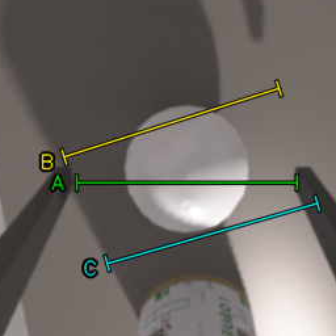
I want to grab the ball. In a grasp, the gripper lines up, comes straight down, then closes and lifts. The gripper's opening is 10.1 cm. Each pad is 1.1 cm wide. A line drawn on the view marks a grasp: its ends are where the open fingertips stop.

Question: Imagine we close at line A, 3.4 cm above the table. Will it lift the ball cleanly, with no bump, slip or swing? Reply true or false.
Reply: true
